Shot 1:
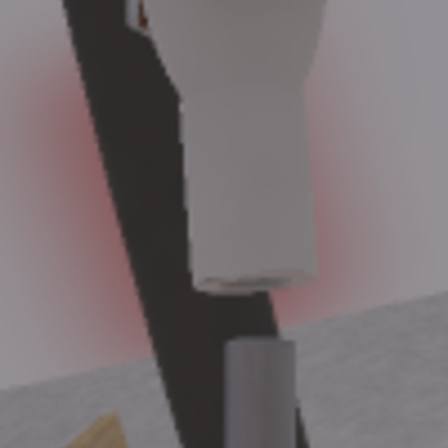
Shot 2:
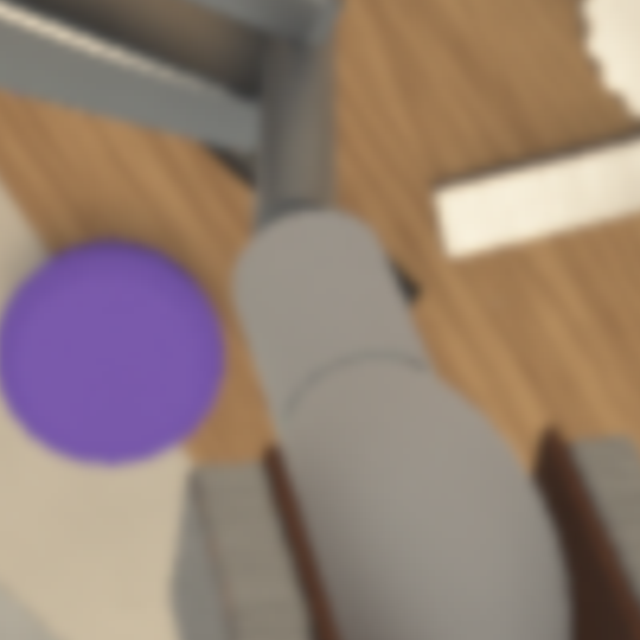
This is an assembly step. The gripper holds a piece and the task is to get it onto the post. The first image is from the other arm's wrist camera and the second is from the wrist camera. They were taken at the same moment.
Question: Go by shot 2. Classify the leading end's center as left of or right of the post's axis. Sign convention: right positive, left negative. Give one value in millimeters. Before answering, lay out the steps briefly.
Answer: Leading end at (307, 272), post at (292, 233)
Gap along the axis ≈ 6.2 mm
Pushed straight on, it lands at (309, 232)
Its miss has a component of 16.3 px right
Scale that way ≈ 11.0 px/mm
Offset = 16.3 / 11.0 = 1.5 mm
=> 1.5
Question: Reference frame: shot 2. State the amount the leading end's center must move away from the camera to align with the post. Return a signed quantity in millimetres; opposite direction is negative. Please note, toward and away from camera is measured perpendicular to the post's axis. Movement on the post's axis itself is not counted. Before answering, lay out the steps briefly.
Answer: Shot 2: leading end at (307, 272), post at (292, 233)
Shot 1: leading end at (255, 284), post at (261, 342)
Let g be the gap along the axis, d the offset away from shot 2's camera, and s the offset to the right in shot 2
s ≈ 1.5 mm
In shot 2 it looks 3.4 mm out along the axis: 0.57 g + 0.82 d - 0.01 s = 3.4
In shot 1 it looks 6.3 mm out along the axis: 0.99 g + 0.05 d + 0.13 s = 6.3
Solving: g = 6.2 mm, d = -0.1 mm
=> 0.1
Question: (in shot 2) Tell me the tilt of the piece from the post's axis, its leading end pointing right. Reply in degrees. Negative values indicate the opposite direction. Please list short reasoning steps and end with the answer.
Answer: Leading end at (307, 272)
30 mm back along its center line: (391, 500)
If it were straight, that would be at (295, 499)
The difference has a component of 96.1 px right
At about 12.85 px/mm, that's 96.1 / 12.85 = 7.5 mm
Its rear end leans asin(7.5 / 30) = 14° that way, so its leading end points left
=> -14
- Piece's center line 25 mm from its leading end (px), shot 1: (239, 56)
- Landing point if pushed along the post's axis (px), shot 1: (255, 341)
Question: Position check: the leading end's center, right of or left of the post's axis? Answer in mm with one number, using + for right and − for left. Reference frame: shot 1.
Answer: -0.7
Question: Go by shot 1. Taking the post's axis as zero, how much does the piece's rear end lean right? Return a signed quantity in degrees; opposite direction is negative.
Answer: -5
